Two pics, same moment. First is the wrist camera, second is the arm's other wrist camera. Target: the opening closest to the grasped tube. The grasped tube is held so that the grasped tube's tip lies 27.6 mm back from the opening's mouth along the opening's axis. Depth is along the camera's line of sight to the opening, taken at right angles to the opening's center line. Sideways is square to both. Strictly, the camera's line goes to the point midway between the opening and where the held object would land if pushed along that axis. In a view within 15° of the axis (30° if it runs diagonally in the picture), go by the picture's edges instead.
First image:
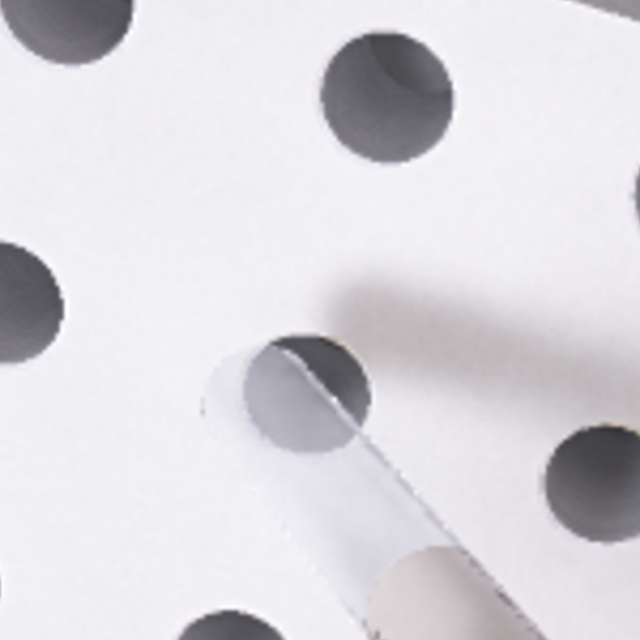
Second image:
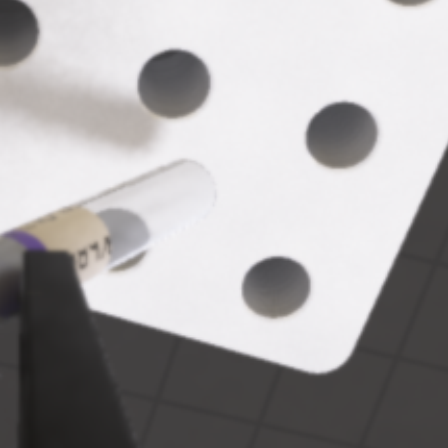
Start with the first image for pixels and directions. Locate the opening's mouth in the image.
(305, 397)

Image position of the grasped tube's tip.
(253, 394)

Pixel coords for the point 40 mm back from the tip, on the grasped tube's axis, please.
(420, 597)

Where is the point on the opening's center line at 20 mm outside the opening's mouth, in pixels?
(273, 461)

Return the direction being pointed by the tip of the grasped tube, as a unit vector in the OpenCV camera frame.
[-0.48, -0.46, 0.75]

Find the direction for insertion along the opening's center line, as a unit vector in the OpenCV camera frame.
[0.01, -0.36, 0.93]

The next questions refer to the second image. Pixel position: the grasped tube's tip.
(188, 189)

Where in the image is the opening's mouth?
(174, 85)

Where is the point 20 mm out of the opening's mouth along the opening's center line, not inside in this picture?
(185, 121)

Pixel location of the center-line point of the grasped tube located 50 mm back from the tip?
(48, 256)

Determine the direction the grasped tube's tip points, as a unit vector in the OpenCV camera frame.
[0.50, -0.16, 0.85]

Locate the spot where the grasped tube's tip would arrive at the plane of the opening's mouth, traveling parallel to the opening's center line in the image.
(172, 133)

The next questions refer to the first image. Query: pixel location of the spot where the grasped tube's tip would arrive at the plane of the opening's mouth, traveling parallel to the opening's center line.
(300, 311)

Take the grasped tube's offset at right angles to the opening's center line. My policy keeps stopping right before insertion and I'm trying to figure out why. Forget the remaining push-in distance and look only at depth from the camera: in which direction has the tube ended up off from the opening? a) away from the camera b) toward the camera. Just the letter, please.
b

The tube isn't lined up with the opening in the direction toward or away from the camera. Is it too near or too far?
Too near

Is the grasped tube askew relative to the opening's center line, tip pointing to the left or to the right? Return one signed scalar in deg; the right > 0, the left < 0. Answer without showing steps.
-30

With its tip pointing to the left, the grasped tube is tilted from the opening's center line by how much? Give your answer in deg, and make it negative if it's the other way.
+30

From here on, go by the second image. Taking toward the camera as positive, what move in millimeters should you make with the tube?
9.0 mm

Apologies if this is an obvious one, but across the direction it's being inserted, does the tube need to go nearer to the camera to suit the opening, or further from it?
nearer

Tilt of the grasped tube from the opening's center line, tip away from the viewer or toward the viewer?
Away
